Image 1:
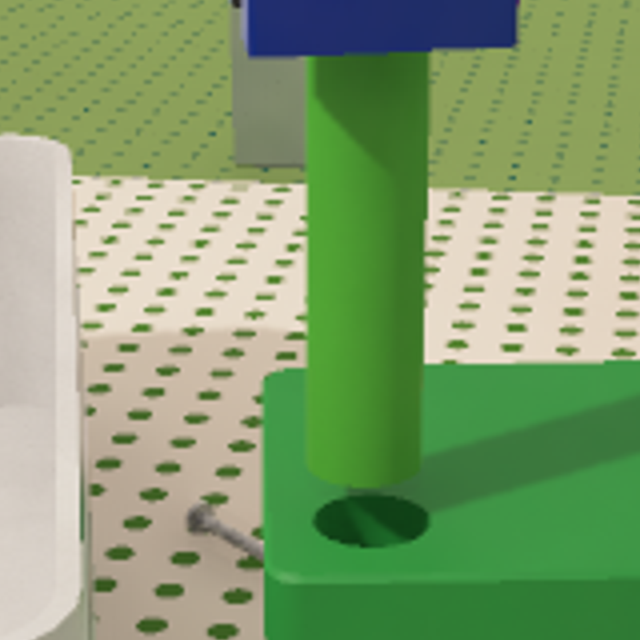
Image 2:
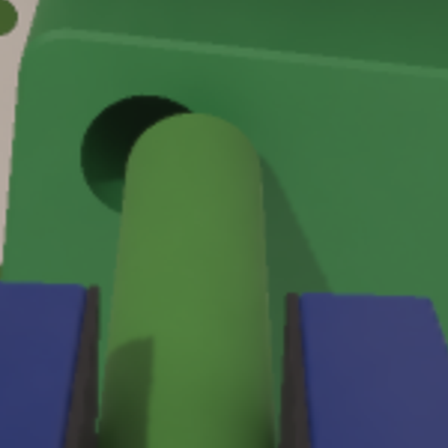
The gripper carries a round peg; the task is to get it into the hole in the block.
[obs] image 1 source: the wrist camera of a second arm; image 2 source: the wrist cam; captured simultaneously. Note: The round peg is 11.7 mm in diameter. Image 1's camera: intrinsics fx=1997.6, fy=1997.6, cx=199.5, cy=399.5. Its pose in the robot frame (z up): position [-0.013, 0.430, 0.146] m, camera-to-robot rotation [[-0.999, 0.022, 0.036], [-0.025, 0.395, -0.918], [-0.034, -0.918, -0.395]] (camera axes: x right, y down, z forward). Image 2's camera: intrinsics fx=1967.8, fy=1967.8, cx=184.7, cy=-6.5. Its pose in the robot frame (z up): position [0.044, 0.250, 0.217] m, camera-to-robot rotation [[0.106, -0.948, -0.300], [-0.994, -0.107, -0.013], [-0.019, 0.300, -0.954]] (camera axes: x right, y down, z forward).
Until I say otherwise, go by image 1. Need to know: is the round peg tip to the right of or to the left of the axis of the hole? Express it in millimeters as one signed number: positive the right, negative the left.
-1
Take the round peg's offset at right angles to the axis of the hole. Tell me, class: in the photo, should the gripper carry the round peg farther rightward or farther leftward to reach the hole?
It should carry it farther rightward.
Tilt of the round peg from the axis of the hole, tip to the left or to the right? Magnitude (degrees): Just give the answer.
left, 0.7 deg
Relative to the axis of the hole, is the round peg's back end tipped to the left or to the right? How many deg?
right, 0.7 deg
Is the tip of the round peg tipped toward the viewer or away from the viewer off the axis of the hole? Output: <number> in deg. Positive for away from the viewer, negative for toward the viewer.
-0.4
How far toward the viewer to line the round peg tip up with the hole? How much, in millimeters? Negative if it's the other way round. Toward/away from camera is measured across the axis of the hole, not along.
4
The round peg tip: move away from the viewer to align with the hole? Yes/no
no
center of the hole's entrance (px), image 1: (371, 520)
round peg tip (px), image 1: (363, 463)
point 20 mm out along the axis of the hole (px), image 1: (371, 336)
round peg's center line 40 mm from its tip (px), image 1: (368, 78)
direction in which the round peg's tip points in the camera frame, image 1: [0.02, 0.92, 0.39]
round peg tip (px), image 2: (193, 176)
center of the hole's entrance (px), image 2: (147, 157)
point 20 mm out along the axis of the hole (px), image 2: (137, 253)
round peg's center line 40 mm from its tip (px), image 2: (187, 413)
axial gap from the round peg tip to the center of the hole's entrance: 4 mm
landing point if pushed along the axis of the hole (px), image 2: (194, 156)
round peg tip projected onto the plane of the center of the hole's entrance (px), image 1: (363, 502)
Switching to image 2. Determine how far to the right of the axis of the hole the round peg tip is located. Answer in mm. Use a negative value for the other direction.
4
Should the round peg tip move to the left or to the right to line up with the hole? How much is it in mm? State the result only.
left, 4 mm
